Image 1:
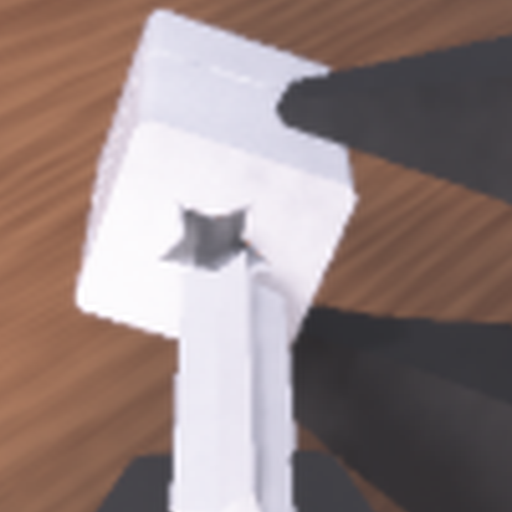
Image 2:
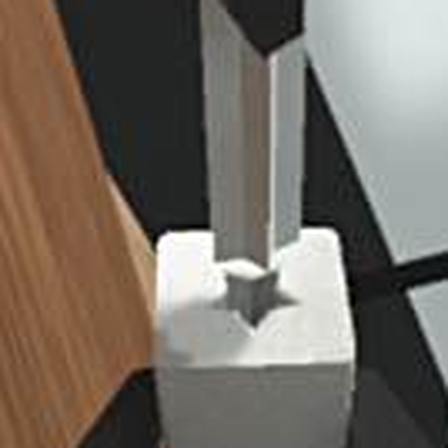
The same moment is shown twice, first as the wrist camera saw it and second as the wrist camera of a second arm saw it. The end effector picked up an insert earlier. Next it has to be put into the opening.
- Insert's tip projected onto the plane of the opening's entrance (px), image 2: [252, 302]
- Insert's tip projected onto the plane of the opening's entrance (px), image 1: [228, 253]
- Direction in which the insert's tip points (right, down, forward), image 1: [-0.02, -0.53, 0.85]
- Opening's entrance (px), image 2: [251, 293]
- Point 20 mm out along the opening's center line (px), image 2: [249, 157]
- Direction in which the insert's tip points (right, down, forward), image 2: [0.01, 0.74, 0.67]

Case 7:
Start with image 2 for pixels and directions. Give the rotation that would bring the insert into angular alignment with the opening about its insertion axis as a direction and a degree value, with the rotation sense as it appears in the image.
clockwise 19 deg

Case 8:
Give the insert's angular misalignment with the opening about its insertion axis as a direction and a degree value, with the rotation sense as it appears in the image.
anticlockwise 19 deg
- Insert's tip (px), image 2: [251, 243]
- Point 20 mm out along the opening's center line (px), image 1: [212, 348]

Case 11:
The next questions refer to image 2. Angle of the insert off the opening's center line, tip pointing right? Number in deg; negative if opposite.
0

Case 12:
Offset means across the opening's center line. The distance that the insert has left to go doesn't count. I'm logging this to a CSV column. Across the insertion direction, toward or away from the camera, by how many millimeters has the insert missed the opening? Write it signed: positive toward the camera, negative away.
1.6
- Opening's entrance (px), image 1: [213, 249]
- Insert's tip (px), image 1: [228, 296]
